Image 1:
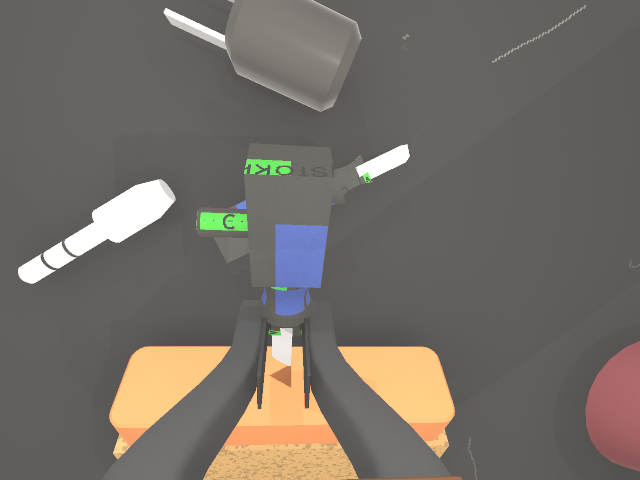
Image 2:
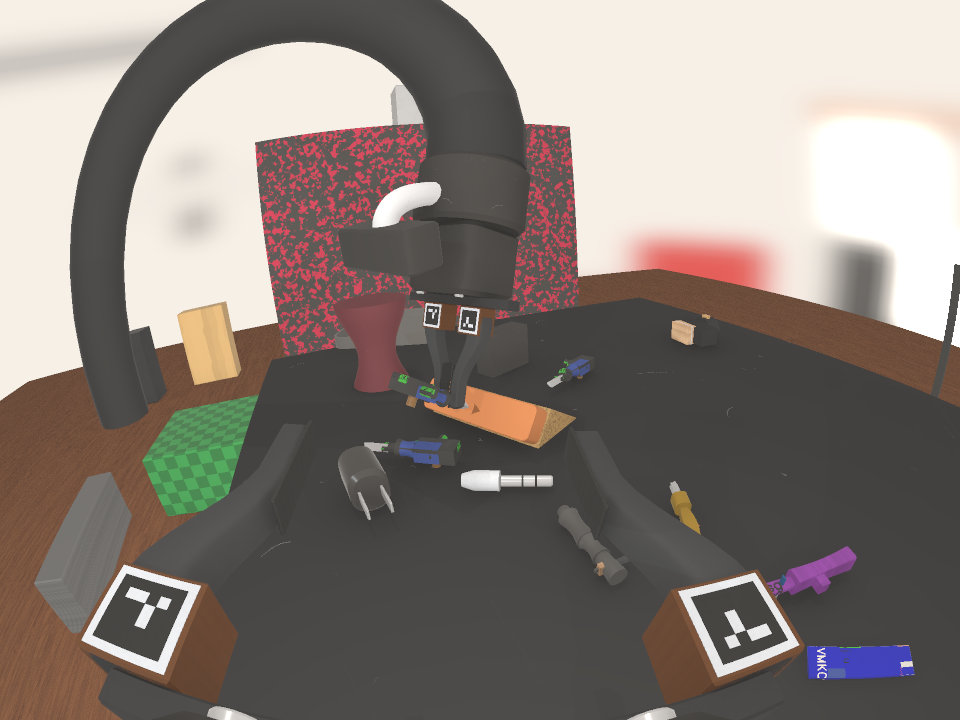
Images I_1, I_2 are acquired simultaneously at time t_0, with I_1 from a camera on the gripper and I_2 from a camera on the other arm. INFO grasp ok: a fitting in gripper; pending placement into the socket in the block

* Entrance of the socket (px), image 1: (283, 374)
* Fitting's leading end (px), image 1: (284, 359)
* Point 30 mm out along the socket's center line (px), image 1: (285, 316)
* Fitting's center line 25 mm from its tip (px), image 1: (286, 305)
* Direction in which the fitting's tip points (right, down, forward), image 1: [-0.08, 0.74, 0.67]
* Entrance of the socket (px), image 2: (475, 409)
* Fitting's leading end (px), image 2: (466, 406)
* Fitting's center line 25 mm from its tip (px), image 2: (442, 397)
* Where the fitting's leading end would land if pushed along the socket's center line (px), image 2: (475, 409)
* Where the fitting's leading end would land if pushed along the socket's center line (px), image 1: (284, 375)
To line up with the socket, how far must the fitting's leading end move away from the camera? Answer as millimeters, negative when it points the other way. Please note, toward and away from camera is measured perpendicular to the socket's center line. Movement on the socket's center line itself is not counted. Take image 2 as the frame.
-0.1
